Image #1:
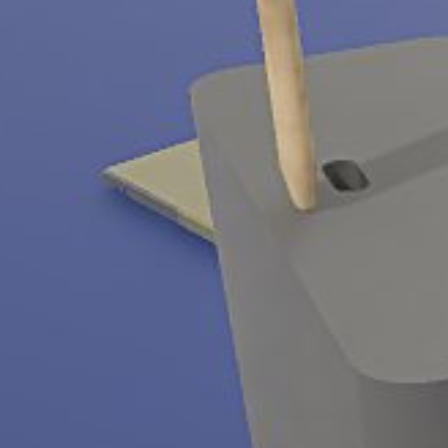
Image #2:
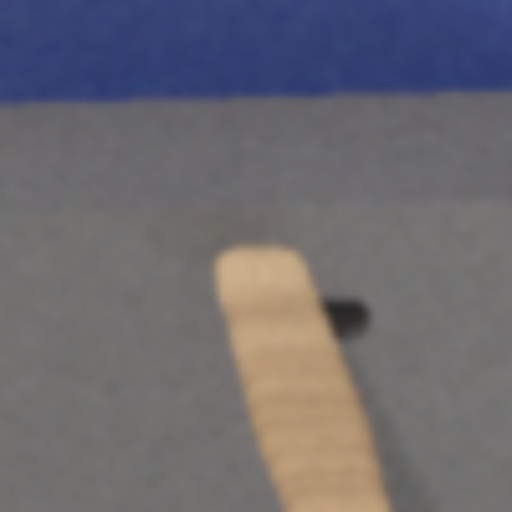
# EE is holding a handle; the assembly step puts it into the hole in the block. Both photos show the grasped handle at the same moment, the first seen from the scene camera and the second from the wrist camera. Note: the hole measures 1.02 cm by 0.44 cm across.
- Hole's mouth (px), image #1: [345, 175]
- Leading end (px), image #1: [303, 202]
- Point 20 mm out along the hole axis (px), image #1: [324, 16]
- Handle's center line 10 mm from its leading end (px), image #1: [292, 120]
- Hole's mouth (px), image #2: [321, 320]
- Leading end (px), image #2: [255, 257]
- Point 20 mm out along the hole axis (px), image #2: [326, 377]
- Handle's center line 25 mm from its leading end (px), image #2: [279, 329]
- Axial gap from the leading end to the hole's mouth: 0.4 mm
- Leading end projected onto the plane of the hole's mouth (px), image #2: [255, 256]
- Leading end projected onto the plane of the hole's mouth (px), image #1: [303, 205]
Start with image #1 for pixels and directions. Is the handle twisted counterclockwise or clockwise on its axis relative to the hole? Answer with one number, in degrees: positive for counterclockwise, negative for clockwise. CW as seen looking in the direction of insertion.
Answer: -0.6
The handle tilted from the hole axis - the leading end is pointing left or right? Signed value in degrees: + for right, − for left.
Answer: -0.5
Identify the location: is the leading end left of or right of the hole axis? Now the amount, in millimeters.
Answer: 5.4 mm left
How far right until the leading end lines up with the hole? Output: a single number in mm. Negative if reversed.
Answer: 5.4
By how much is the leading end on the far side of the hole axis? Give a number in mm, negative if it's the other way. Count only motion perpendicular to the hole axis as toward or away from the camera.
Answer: -7.6
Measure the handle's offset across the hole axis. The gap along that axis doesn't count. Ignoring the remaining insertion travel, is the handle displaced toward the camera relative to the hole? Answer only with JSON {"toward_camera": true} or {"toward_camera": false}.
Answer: {"toward_camera": true}
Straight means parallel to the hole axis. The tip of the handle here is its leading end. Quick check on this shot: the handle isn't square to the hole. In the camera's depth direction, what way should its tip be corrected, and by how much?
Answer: Away from the camera, 5.4°
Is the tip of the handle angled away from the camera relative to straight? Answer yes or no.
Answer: no
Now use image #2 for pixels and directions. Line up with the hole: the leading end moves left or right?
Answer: Right
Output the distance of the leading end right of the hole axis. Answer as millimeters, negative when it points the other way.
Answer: -6.5
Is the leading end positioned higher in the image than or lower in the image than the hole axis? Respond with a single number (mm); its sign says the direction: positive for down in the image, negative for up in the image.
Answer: -6.7
